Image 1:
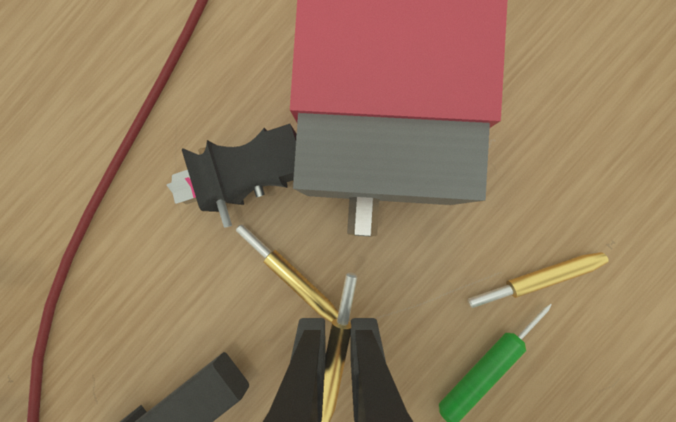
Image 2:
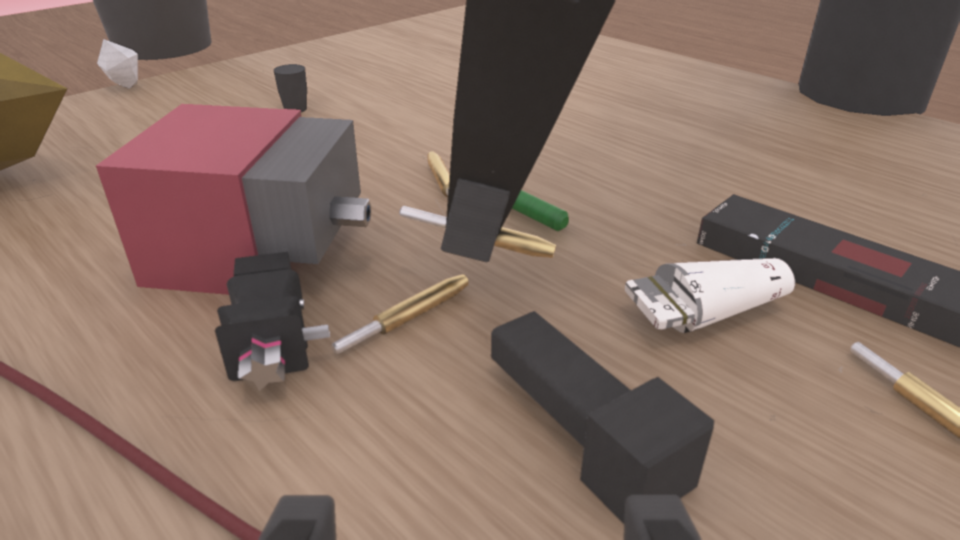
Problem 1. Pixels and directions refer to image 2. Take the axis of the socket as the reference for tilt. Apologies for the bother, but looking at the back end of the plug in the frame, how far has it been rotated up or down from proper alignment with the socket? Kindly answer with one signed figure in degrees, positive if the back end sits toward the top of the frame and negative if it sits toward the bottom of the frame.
-11°

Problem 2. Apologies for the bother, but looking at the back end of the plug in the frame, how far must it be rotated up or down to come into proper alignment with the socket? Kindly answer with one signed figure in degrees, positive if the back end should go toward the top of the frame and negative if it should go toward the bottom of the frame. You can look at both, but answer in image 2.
+11°

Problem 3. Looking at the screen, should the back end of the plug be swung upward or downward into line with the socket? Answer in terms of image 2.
upward

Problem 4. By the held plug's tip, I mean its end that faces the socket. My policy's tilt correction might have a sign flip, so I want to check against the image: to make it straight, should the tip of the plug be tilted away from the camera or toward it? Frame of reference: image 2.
The tip should be tilted toward the camera.

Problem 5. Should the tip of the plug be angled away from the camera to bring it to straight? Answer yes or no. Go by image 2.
no

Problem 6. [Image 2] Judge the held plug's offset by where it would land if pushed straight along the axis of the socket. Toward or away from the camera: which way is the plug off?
Toward the camera

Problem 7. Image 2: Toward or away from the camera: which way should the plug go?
Away from the camera

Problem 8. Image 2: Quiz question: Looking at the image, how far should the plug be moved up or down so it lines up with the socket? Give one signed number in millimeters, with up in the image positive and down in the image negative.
-1.6 mm

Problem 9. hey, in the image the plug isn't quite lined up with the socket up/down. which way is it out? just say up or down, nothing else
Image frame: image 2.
up

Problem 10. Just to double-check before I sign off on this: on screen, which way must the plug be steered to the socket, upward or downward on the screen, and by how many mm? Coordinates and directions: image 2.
Downward, 1.6 mm
